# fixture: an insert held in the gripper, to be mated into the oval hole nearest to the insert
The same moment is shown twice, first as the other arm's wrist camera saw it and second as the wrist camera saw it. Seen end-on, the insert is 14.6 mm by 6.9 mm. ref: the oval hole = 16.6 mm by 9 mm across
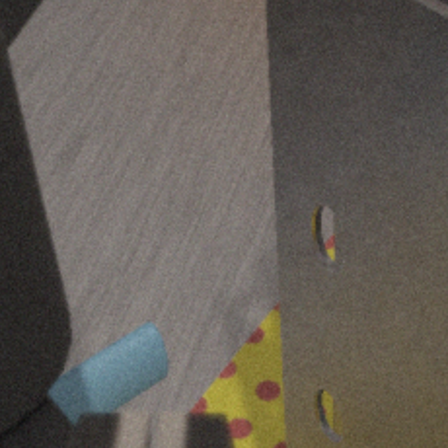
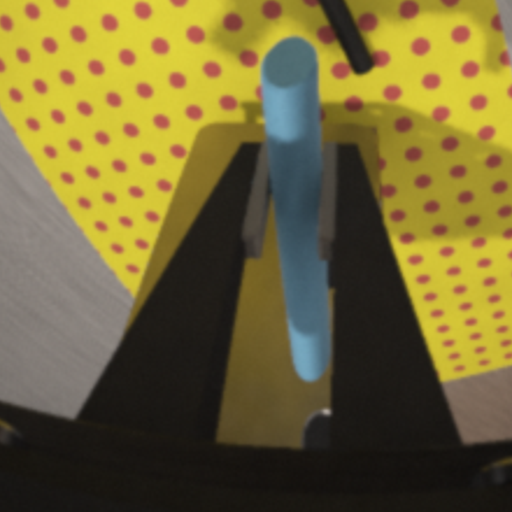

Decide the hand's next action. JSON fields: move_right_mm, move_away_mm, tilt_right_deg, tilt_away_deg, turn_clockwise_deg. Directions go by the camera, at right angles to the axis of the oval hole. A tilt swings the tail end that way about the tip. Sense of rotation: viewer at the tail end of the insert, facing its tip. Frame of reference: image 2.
{"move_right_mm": 0.5, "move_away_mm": -0.1, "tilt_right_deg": 0, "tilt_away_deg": 0, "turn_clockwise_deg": 0}
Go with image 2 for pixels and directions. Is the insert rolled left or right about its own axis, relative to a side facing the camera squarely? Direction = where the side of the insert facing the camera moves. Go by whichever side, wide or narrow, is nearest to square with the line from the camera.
left
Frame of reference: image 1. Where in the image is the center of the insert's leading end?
(158, 349)
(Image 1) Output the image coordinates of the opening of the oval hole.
(328, 239)
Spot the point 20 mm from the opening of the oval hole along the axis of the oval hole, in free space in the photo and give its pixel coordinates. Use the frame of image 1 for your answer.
(248, 289)
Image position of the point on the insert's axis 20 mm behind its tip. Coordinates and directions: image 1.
(64, 409)
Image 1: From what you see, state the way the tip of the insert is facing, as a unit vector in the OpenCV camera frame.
[0.78, -0.45, 0.44]
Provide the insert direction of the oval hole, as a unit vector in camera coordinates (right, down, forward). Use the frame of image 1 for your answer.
[0.78, -0.45, 0.44]
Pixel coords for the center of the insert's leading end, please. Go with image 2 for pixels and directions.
(311, 349)
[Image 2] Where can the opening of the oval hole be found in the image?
(322, 440)
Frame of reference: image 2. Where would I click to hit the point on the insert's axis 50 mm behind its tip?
(293, 130)
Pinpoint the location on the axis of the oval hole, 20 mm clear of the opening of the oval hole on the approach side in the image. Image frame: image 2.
(318, 402)
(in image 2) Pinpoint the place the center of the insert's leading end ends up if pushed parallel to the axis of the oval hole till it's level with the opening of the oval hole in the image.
(320, 440)
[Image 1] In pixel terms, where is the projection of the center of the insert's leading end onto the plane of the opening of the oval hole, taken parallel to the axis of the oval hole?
(329, 240)
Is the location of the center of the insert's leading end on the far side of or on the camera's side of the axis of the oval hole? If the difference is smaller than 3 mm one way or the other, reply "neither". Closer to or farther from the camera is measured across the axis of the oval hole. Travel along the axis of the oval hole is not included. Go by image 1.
neither
